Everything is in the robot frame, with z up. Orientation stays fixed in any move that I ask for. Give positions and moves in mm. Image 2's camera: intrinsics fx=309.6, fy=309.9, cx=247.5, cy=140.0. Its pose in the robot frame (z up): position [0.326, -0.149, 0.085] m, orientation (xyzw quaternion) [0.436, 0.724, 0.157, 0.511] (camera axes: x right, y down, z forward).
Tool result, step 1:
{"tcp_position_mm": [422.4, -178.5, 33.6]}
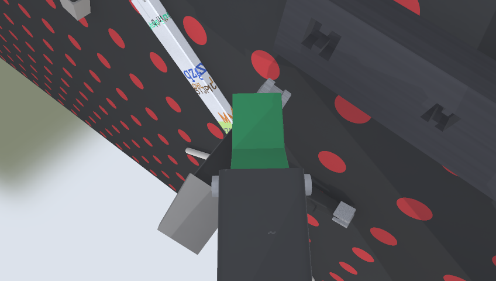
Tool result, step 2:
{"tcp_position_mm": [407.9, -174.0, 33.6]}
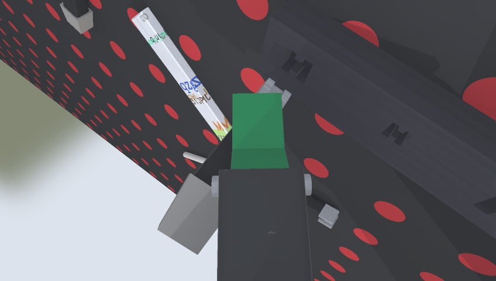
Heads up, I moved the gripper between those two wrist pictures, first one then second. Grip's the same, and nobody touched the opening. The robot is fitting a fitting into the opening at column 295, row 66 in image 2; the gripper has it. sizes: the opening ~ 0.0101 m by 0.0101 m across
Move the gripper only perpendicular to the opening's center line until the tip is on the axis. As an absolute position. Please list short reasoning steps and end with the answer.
Now at [407.9, -174.0, 33.6]
Move by [-2.0, 0.0, 0.0]
x: 407.9 - 2.0 = 405.9
y: -174.0 + 0.0 = -174.0
z: 33.6 + 0.0 = 33.6
Answer: [405.9, -174.0, 33.6]

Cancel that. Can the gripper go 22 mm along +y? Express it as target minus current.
[0.0, 22.0, 0.0]

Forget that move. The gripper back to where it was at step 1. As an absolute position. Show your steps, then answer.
Now at [407.9, -174.0, 33.6]
Move by [14.5, -4.5, 0.0]
x: 407.9 + 14.5 = 422.4
y: -174.0 - 4.5 = -178.5
z: 33.6 + 0.0 = 33.6
Answer: [422.4, -178.5, 33.6]
